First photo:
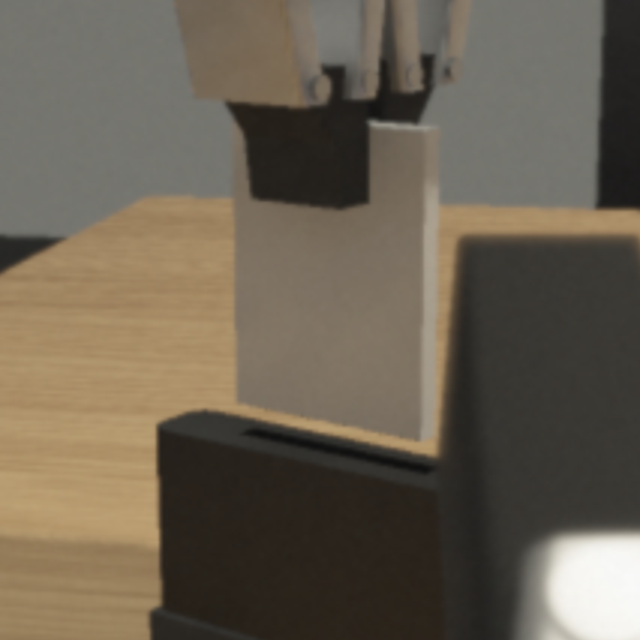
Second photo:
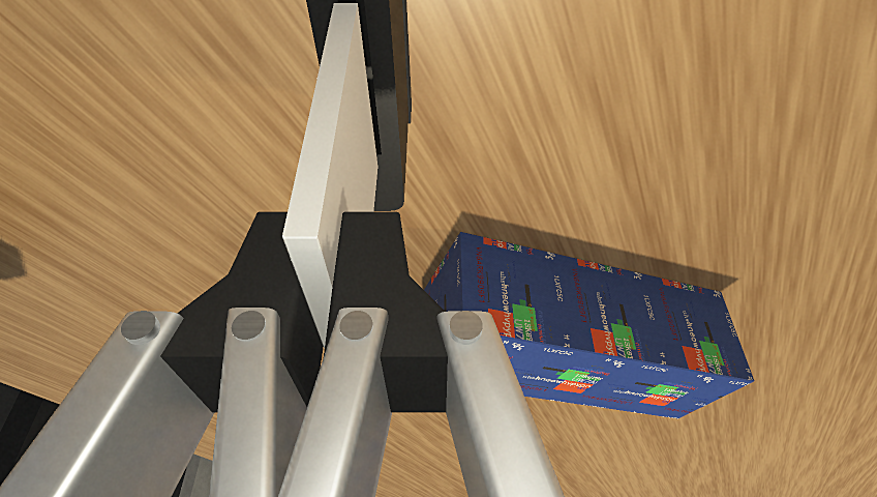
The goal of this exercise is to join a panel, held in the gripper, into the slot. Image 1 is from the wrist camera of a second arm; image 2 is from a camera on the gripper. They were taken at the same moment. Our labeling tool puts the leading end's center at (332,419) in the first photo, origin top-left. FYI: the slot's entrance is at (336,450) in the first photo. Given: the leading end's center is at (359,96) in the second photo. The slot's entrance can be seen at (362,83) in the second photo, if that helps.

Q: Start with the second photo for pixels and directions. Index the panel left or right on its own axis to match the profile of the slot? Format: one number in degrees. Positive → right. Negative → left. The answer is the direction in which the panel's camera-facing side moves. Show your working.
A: Across its leading end, its midline runs from (349,96) to (369,96)
Matched to the slot, that would run from (349,96) to (369,96)
So it's rolled about 0°
Answer: 0

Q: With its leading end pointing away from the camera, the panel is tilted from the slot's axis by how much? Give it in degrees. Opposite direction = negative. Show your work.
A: Leading end at (359,96)
50 mm back along its center line: (334,272)
If it were straight, that would be at (334,271)
The difference has a component of 0.6 px away from the camera
At about 3.13 px/mm, that's 0.6 / 3.13 = 0.2 mm
Its tail end leans asin(0.2 / 50) = 0° that way
Answer: 0

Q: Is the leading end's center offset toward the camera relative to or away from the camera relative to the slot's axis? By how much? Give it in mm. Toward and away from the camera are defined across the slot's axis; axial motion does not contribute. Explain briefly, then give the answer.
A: The second photo: leading end at (359,96), slot at (362,83)
The first photo: leading end at (332,419), slot at (336,450)
Let g be the gap along the axis, d the offset away from the second photo's camera, and s the offset to the right in the second photo
s ≈ -0.3 mm
In the second photo it looks 2.8 mm out along the axis: 0.6 g + 0.8 d = 2.8
In the first photo it looks 6.1 mm out along the axis: 0.95 g - 0.23 d + 0.2 s = 6.1
Solving: g = 6.2 mm, d = -1.2 mm
Answer: toward, 1.2 mm

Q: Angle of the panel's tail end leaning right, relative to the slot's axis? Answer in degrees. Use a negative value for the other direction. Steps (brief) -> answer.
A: Leading end at (359,96)
50 mm back along its center line: (334,272)
If it were straight, that would be at (334,271)
The difference has a component of 0.3 px right
At about 5.69 px/mm, that's 0.3 / 5.69 = 0.1 mm
Its tail end leans asin(0.1 / 50) = 0° that way
Answer: 0
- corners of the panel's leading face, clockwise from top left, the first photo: (236,403), (250,398), (434,436), (421,442)
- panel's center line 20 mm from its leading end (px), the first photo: (332,322)
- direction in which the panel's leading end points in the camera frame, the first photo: [0.00, 0.97, 0.25]
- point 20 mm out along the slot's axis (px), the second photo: (354,139)
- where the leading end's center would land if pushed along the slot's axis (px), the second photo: (361,80)
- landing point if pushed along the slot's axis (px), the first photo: (332,449)

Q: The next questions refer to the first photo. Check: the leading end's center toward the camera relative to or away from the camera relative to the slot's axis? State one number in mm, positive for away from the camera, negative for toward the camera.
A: 0.6
